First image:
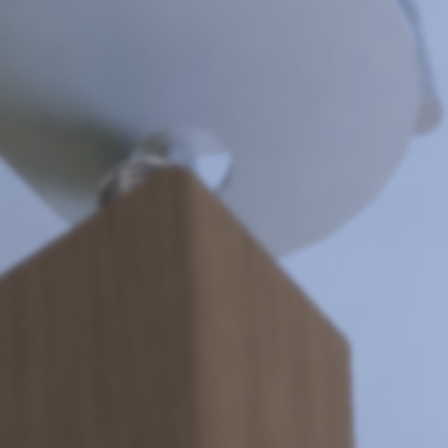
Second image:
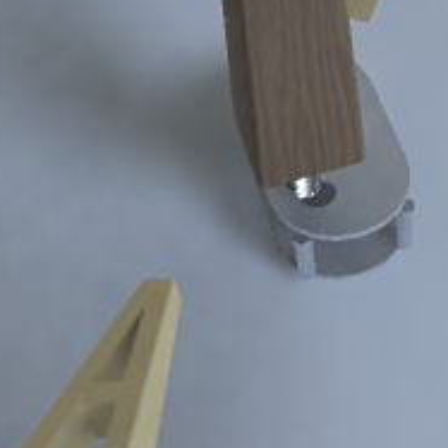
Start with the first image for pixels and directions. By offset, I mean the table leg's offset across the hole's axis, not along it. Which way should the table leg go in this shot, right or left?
It should go right.
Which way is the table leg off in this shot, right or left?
It's off to the left.
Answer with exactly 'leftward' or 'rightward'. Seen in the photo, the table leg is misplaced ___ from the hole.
leftward
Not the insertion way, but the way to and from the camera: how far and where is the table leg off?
0.6 mm too far from the camera
